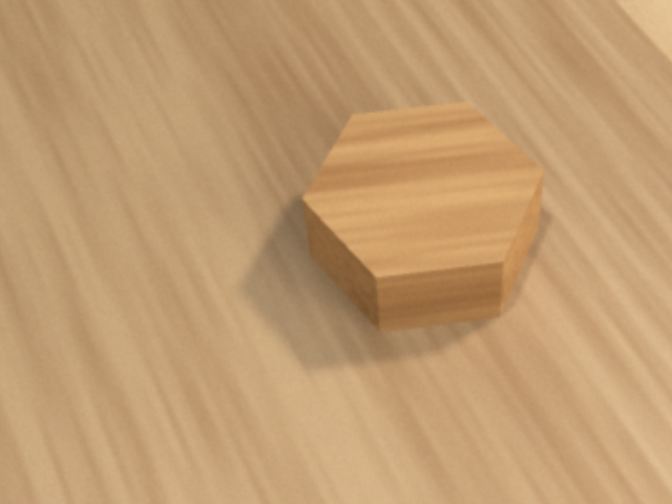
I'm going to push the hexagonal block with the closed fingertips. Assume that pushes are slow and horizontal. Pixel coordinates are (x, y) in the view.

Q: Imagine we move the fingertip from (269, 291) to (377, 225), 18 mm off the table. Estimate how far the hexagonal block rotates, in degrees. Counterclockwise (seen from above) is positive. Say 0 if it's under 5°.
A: 0

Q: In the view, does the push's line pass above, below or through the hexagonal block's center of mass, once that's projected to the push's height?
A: Through it
